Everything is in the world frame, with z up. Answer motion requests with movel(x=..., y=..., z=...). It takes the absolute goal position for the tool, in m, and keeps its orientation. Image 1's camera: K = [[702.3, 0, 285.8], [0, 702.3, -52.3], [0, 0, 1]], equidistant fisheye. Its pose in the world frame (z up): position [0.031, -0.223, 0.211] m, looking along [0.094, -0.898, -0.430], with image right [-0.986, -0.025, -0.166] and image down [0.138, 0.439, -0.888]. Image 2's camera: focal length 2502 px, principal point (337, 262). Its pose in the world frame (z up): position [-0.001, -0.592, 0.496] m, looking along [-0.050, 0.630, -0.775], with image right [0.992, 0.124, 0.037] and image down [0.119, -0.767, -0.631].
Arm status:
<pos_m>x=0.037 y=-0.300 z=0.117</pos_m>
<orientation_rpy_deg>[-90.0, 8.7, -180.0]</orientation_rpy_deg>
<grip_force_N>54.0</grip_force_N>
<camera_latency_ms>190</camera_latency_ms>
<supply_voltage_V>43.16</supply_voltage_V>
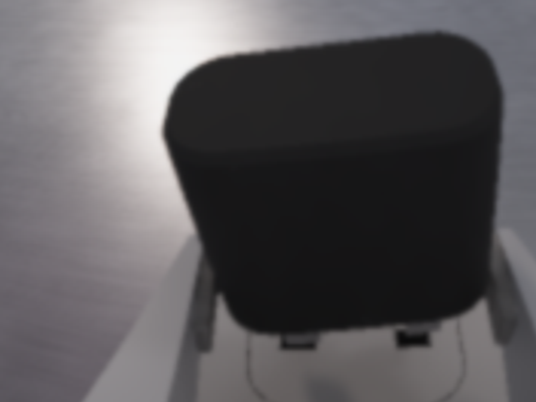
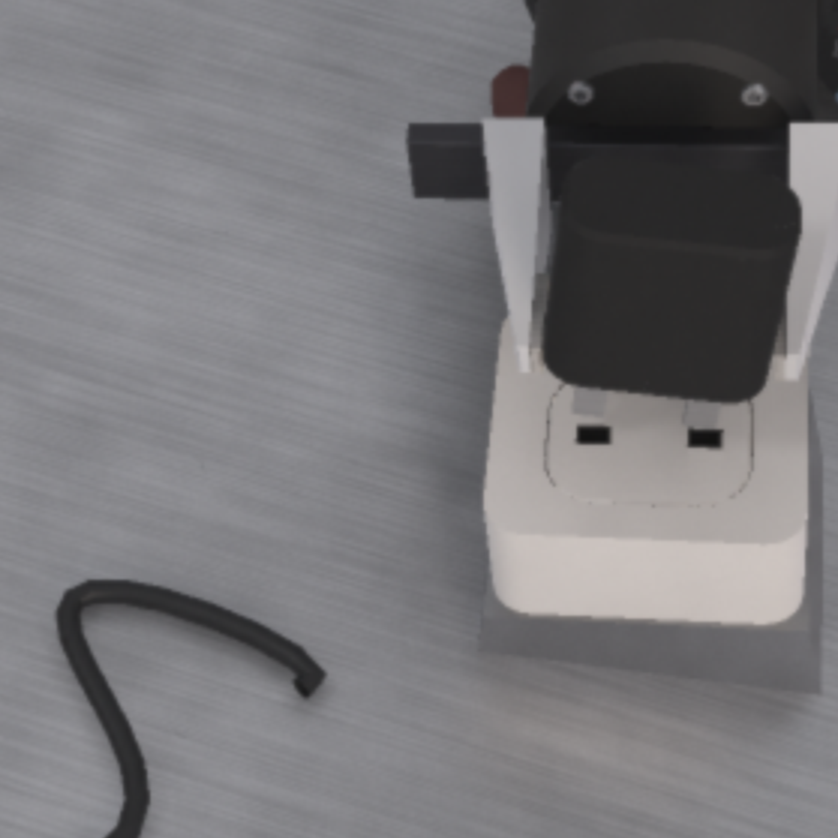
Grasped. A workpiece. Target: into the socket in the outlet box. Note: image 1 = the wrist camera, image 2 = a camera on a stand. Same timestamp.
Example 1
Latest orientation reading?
[-90.0, 8.7, -180.0]

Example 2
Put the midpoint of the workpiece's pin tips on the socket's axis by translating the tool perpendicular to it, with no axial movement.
movel(x=0.038, y=-0.301, z=0.117)

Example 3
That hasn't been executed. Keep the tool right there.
movel(x=0.037, y=-0.300, z=0.117)
